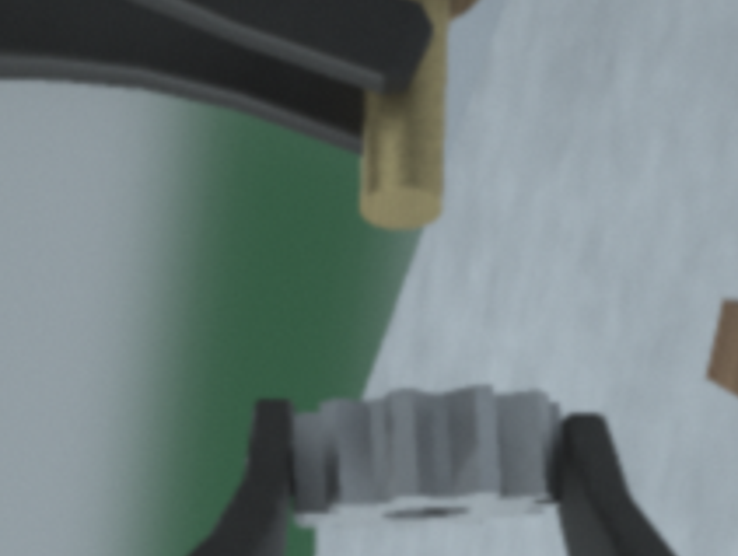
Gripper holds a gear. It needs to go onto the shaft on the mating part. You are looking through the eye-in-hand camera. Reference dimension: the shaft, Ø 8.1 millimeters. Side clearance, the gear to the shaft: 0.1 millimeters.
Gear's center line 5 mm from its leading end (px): (424, 465)
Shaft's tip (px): (401, 208)
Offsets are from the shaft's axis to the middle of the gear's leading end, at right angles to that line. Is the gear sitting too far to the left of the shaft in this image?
No
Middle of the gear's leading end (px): (420, 413)
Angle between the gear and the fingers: 56 deg
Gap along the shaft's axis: 22.2 mm
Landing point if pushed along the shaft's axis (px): (428, 208)
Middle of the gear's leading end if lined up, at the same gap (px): (392, 413)
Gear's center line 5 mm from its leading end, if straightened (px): (419, 462)
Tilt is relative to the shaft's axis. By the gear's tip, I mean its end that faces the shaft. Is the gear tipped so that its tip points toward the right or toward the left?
Its tip points toward the left.
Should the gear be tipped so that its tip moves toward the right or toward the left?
Its tip should move toward the right.
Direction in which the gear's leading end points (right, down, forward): [-0.04, -0.99, 0.11]
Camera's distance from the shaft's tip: 16.6 cm
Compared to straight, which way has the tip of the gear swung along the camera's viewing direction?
Toward the camera
